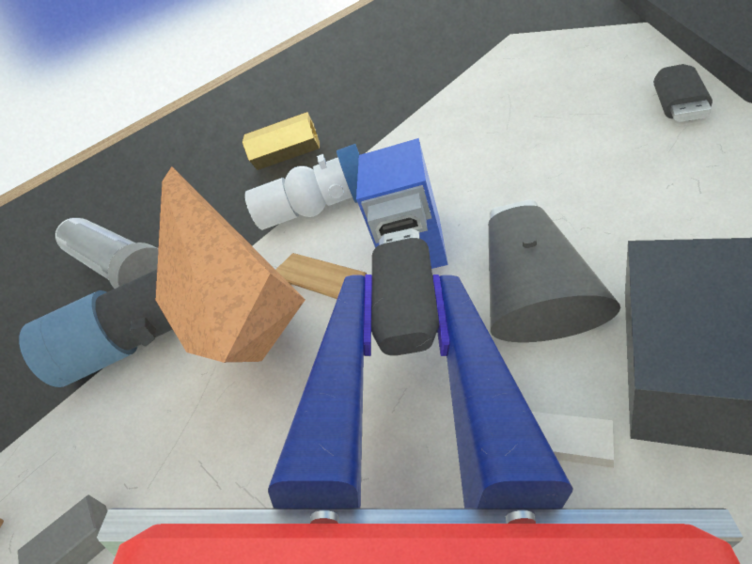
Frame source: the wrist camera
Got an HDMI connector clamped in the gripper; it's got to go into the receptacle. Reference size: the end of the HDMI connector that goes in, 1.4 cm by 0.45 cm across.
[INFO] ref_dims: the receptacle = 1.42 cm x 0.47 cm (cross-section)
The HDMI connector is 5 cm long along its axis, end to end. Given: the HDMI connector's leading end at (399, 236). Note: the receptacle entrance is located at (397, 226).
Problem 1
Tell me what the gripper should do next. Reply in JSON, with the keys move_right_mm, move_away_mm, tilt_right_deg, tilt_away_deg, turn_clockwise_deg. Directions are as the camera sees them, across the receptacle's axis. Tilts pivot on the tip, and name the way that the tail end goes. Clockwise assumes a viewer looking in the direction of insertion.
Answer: {"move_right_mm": -0.2, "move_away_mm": 0.3, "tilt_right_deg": 0, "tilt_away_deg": 0, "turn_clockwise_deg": -2}

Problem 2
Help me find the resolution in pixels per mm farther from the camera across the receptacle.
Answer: 2.3

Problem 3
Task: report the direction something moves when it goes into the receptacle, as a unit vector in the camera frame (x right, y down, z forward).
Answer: [0.00, -0.66, 0.75]

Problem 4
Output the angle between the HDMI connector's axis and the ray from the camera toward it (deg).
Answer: 36°

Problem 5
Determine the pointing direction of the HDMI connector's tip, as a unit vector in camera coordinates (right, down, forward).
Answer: [0.00, -0.66, 0.75]

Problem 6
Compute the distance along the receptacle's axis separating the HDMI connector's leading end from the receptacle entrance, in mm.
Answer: 6.8 mm

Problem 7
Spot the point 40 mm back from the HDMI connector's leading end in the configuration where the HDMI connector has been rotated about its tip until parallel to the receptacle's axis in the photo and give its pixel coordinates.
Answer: (404, 318)

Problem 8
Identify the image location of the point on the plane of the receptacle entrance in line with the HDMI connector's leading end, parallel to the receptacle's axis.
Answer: (398, 225)
